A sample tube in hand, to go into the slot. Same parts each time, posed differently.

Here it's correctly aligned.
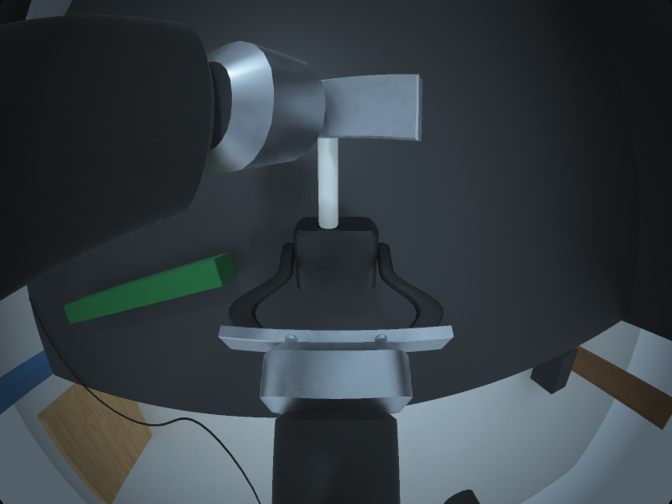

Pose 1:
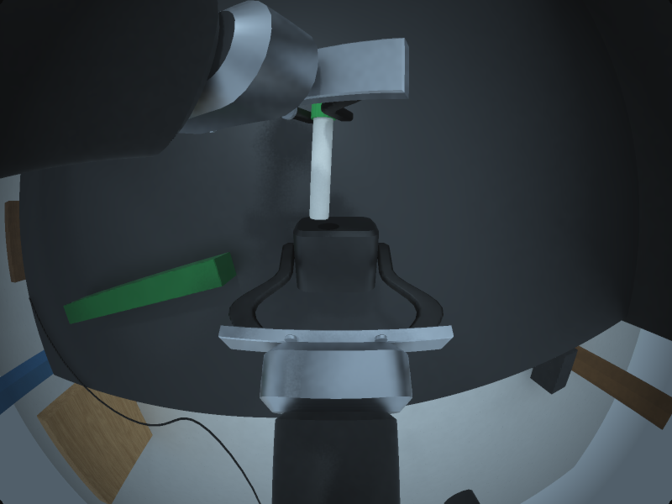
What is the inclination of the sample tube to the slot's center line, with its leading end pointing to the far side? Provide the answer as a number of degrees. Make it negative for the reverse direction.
-6.7

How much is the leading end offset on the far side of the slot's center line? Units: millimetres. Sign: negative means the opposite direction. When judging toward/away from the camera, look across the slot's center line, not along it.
-1.5
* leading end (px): (319, 218)

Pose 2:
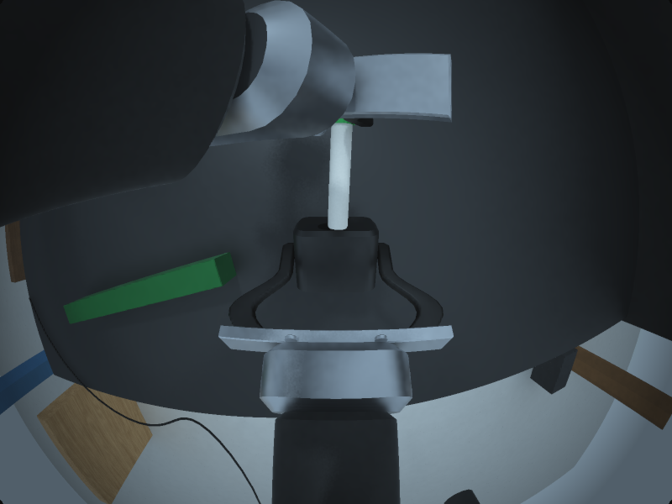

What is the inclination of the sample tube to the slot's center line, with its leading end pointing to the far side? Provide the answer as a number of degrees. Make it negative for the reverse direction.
-3.7

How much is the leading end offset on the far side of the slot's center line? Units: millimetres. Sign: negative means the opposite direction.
-5.9
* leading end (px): (337, 227)

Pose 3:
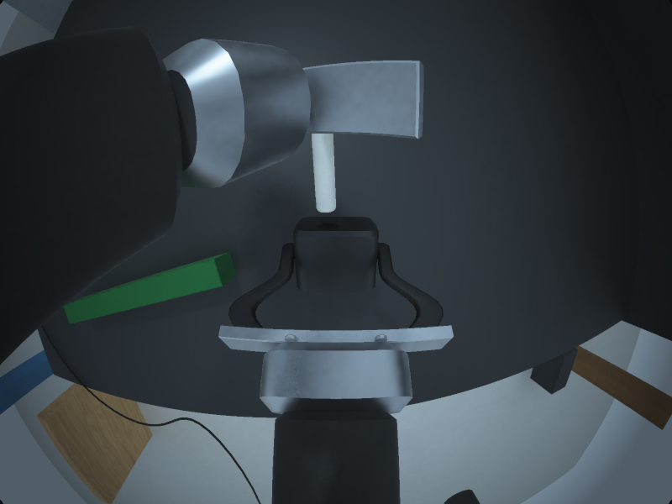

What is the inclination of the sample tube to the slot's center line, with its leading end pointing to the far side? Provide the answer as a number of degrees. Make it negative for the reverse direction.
8.1

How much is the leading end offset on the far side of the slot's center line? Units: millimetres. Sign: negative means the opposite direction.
-1.8
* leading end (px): (326, 209)

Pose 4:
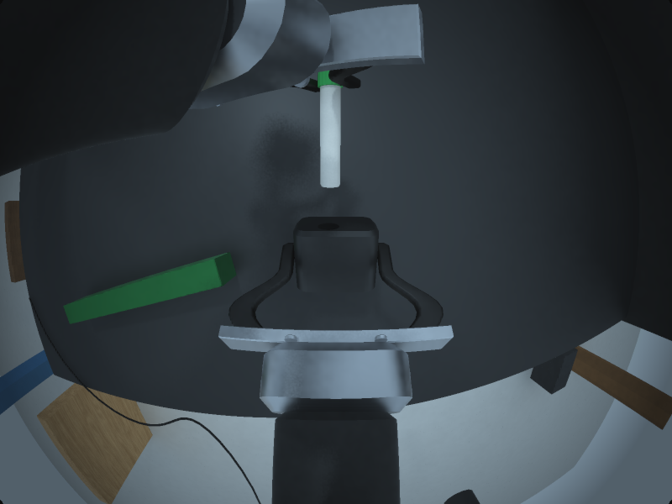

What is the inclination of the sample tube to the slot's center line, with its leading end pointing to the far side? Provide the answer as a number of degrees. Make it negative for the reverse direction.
0.1

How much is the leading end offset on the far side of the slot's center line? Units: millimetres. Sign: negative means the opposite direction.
1.9
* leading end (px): (330, 186)

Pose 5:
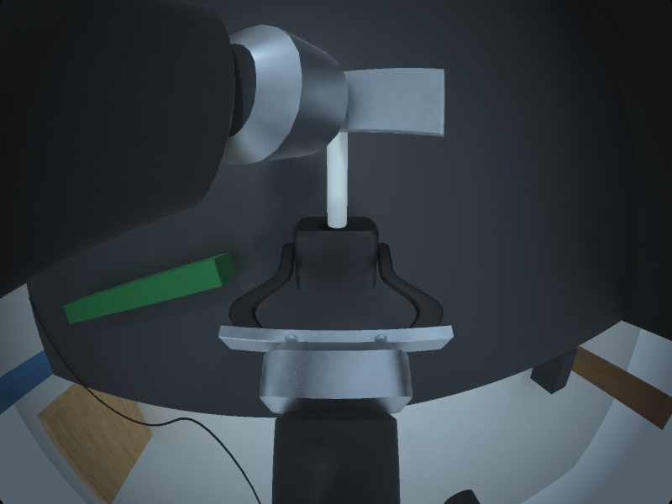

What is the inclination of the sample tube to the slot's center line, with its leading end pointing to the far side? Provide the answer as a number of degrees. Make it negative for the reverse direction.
0.0

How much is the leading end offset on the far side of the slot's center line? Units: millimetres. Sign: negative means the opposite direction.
-2.5
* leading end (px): (337, 225)

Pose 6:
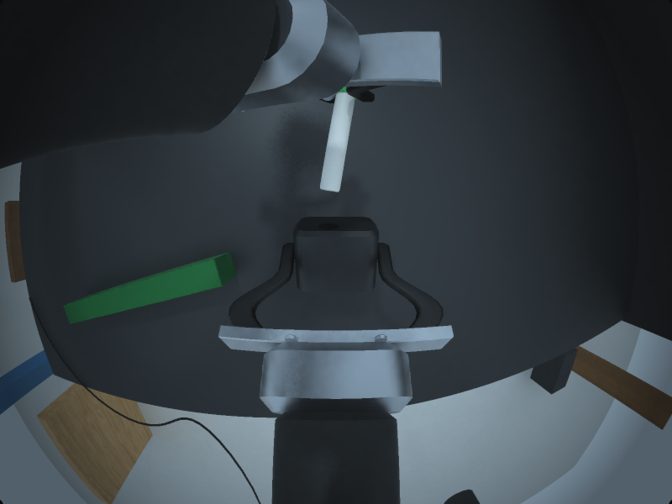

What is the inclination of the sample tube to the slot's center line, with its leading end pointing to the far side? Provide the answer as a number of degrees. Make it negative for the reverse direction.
-13.3

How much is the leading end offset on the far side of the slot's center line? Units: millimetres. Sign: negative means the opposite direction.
-2.6
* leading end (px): (329, 190)

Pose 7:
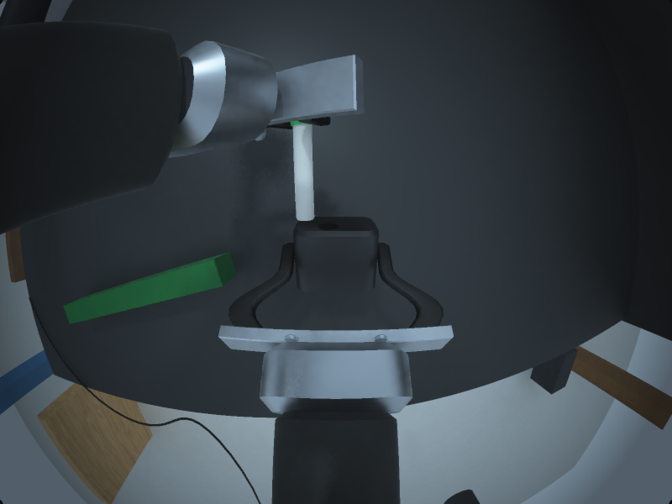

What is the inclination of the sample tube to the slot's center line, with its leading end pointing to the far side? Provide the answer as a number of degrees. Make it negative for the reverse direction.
-4.2

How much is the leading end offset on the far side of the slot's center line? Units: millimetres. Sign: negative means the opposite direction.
6.5
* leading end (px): (305, 219)
